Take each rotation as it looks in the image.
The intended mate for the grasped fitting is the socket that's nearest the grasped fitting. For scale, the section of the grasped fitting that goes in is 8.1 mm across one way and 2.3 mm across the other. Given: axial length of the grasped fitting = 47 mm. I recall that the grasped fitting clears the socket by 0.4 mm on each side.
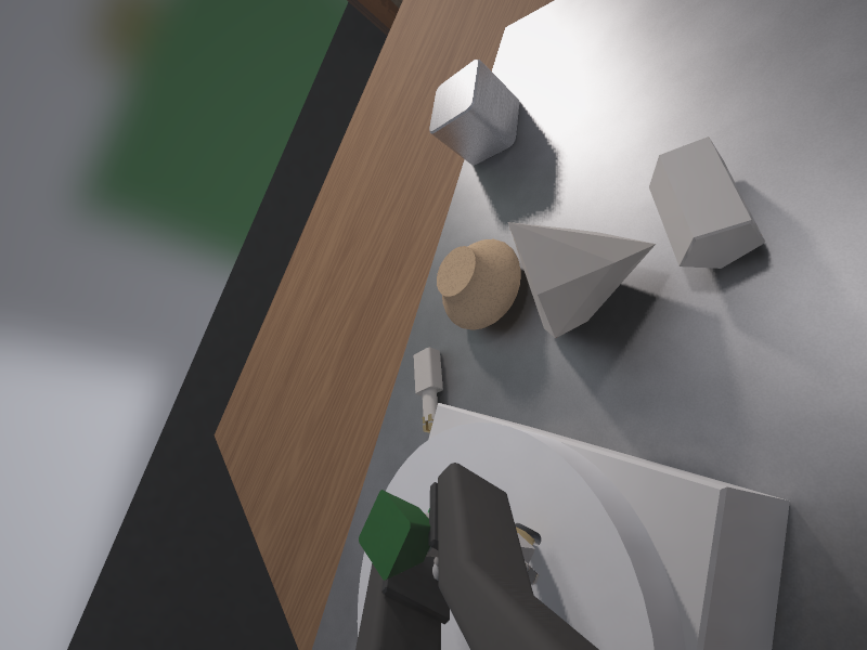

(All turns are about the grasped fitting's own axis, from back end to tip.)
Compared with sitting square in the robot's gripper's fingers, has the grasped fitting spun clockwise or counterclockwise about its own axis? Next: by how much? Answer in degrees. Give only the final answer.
counterclockwise, 22°

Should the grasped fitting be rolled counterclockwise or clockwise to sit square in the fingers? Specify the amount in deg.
clockwise, 22°
